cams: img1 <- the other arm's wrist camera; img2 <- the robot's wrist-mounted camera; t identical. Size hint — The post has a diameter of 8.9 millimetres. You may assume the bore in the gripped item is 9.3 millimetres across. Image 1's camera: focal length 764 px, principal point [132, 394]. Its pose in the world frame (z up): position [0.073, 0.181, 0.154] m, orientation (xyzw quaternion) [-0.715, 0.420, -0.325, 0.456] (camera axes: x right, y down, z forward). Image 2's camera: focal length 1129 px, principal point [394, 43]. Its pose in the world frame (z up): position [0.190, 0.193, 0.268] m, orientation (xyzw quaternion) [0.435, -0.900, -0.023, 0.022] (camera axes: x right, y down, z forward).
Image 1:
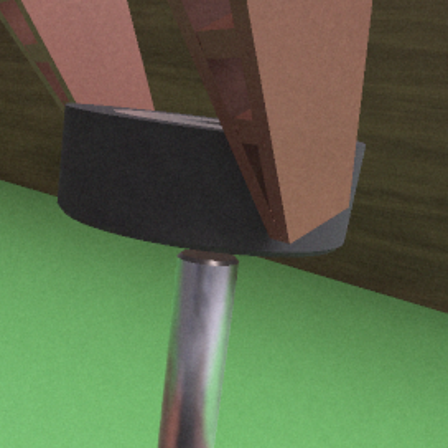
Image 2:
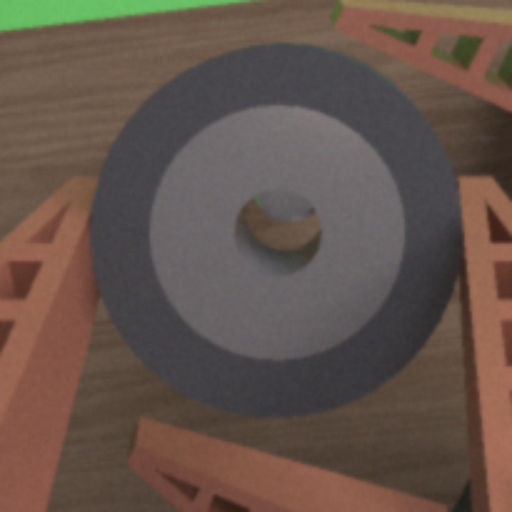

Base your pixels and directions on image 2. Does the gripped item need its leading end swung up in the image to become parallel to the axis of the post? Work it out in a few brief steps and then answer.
Leading end at [284, 210]
10 mm back along its center line: [279, 227]
If it were straight, that would be at [277, 230]
The difference has a component of 2.9 px up in the image
At about 9.13 px/mm, that's 2.9 / 9.13 = 0.3 mm
Its tail end leans asin(0.3 / 10) = 2° that way, so its leading end points down in the image
=> Yes
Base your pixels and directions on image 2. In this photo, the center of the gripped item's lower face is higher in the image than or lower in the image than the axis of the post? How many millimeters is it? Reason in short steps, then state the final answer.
Leading end at [284, 210], post at [288, 186]
Gap along the axis ≈ 4.3 mm
Pushed straight on, it lands at [287, 203]
Its miss has a component of 17.2 px down in the image
Scale that way ≈ 8.19 px/mm
Offset = 17.2 / 8.19 = 2.1 mm
=> Lower, 2.1 mm
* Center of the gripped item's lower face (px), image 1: [198, 223]
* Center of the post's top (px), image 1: [208, 254]
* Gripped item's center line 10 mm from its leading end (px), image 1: [210, 148]
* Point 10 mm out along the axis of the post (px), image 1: [217, 182]
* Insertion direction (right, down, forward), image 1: [-0.08, 0.92, 0.37]
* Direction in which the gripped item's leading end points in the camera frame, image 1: [-0.12, 0.92, 0.38]
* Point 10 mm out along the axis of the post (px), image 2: [282, 202]
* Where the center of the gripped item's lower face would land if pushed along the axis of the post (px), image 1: [195, 254]
